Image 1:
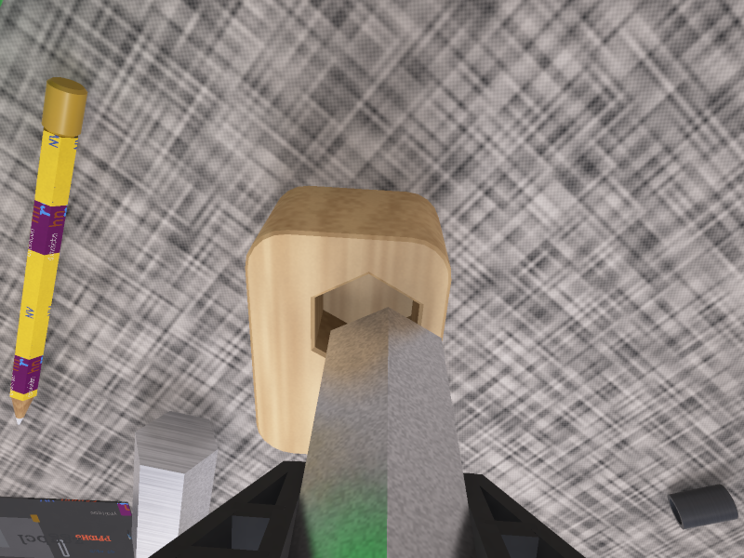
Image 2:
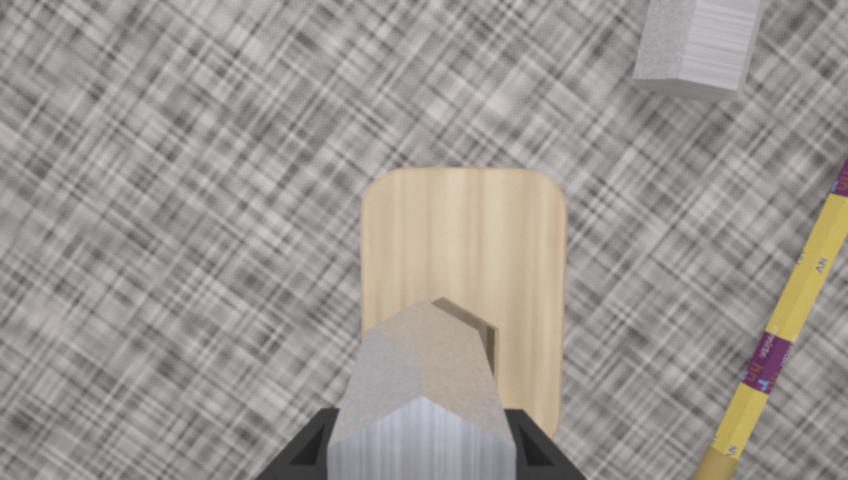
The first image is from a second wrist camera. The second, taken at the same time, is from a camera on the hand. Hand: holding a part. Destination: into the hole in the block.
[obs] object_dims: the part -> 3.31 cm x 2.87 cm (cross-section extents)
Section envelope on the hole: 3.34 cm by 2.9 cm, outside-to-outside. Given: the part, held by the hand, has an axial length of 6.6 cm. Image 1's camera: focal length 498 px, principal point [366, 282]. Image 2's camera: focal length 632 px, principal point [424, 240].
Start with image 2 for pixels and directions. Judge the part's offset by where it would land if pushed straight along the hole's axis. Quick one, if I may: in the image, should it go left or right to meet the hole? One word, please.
right
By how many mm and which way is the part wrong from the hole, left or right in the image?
5 mm left
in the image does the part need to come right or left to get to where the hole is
right
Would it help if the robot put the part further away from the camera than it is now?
Yes
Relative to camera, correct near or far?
Far
